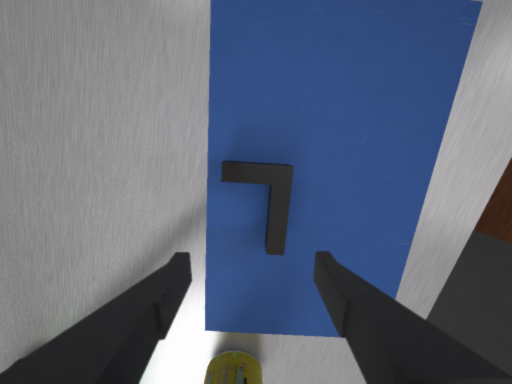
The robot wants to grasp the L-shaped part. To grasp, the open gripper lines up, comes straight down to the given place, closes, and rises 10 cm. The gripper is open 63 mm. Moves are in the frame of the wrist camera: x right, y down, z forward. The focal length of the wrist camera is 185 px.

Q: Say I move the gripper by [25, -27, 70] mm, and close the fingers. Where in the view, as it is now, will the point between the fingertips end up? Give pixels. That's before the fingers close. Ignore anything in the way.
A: [282, 205]

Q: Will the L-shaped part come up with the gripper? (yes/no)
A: no

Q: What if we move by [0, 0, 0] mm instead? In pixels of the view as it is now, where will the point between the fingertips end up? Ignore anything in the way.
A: [253, 266]

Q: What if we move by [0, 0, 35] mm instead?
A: [253, 246]
